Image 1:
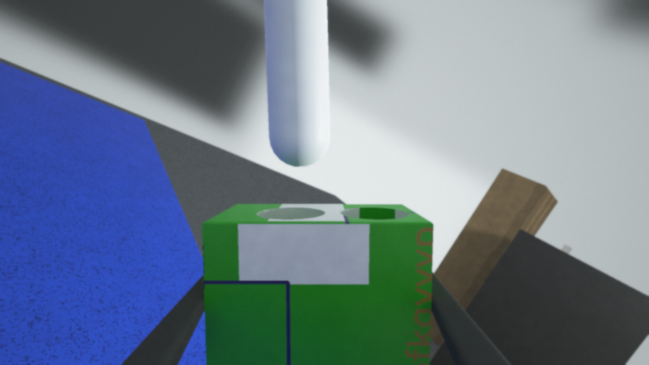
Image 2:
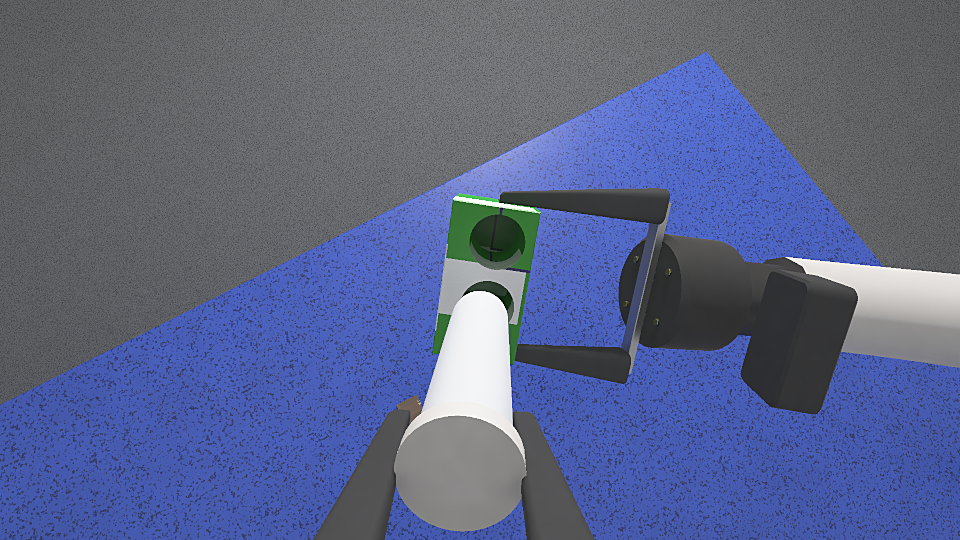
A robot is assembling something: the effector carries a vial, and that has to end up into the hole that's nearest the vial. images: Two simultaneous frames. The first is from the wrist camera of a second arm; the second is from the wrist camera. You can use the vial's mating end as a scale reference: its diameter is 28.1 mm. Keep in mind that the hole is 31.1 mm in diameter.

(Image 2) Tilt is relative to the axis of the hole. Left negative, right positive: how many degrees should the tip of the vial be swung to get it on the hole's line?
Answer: -2°

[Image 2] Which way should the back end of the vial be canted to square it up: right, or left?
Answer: It should be canted right.

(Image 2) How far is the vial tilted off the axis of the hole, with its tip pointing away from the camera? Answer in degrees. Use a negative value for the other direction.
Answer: -1

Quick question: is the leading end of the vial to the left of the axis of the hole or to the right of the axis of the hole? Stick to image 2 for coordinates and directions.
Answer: Left

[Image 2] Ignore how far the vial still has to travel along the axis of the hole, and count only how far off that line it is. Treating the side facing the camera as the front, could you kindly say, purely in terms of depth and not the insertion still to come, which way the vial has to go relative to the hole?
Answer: Toward the back

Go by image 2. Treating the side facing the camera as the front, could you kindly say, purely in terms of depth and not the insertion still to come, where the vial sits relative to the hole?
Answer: In front of it
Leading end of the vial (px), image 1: (300, 166)
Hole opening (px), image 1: (291, 212)
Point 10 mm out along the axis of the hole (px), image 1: (291, 191)
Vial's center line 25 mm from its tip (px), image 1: (298, 112)
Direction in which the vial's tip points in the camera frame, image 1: [0.03, 1.00, 0.06]
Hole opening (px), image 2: (487, 307)
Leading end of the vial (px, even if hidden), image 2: (480, 310)
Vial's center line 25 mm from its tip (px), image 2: (478, 327)
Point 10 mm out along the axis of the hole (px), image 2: (487, 312)
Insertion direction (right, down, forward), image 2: [0.01, -0.21, 0.98]
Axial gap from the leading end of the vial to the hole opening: 21 mm
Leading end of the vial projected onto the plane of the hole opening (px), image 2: (481, 299)
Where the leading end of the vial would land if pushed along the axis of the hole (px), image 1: (300, 211)
